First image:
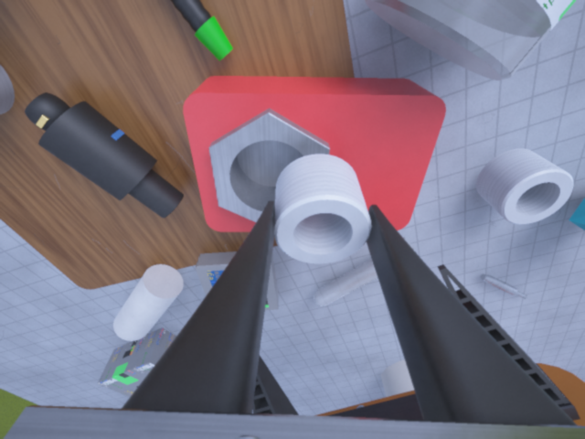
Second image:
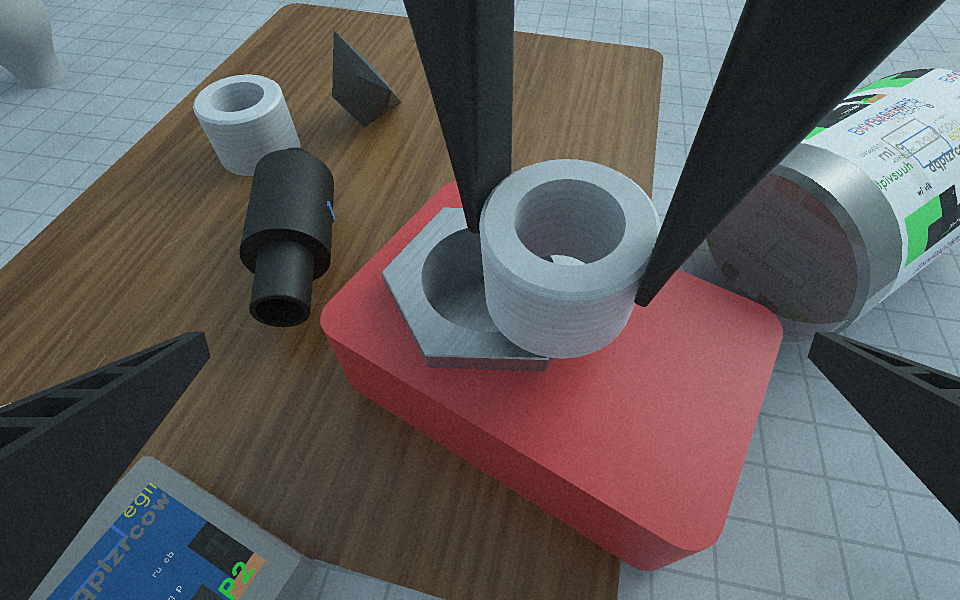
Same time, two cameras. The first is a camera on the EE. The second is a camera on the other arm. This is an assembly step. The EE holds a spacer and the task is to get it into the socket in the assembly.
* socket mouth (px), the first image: x=270, y=179
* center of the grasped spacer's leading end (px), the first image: x=316, y=190
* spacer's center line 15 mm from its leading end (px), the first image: x=319, y=211
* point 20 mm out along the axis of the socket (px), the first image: x=269, y=202
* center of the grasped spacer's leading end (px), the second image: x=558, y=291
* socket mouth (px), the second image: x=489, y=274
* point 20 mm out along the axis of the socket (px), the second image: x=490, y=225
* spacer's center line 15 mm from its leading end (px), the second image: x=563, y=257
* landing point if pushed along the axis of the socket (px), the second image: x=554, y=309
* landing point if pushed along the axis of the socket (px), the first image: x=315, y=181
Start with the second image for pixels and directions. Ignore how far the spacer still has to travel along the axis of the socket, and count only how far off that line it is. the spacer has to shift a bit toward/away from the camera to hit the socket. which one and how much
away, 9.7 mm
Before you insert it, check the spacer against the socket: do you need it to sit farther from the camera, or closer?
Farther
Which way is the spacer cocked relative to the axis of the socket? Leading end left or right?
right
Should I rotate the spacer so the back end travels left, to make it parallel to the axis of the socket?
no
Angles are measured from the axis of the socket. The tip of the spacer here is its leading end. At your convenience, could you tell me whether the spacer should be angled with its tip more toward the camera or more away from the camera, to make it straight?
Toward
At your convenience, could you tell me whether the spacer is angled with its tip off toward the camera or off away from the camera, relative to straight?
Away
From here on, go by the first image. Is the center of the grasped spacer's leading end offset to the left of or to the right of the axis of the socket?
right
